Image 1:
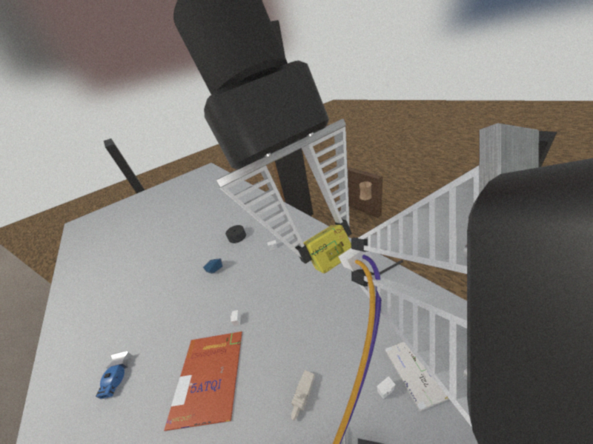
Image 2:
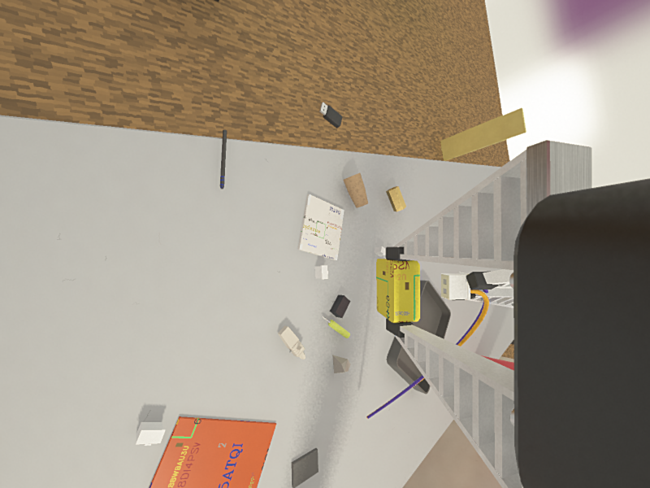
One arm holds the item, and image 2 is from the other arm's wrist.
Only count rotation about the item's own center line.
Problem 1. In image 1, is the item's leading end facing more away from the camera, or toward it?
away
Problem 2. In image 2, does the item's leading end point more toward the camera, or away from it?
toward
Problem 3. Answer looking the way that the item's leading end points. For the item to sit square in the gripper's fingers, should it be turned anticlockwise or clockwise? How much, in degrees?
clockwise, 29°
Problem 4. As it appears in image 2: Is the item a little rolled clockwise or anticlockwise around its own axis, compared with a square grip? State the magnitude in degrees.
clockwise, 29°
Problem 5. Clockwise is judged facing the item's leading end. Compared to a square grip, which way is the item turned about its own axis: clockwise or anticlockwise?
clockwise
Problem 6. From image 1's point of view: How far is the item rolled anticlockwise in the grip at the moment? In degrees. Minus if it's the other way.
29
